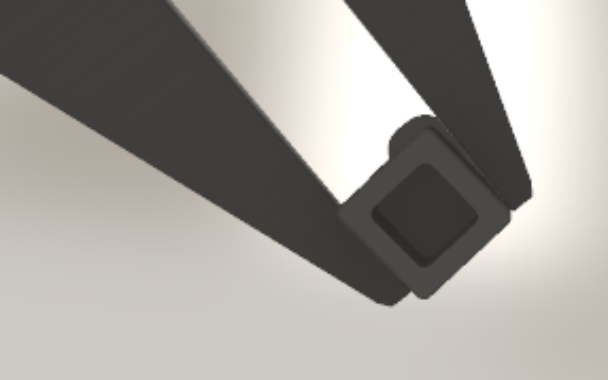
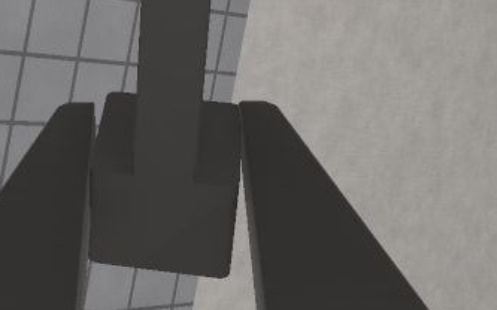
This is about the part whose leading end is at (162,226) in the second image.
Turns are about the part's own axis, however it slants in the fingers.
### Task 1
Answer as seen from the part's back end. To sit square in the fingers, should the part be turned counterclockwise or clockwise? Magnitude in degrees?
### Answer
counterclockwise, 5°

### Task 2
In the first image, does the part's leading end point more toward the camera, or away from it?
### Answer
toward

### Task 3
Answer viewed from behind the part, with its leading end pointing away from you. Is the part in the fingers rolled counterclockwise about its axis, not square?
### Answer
no
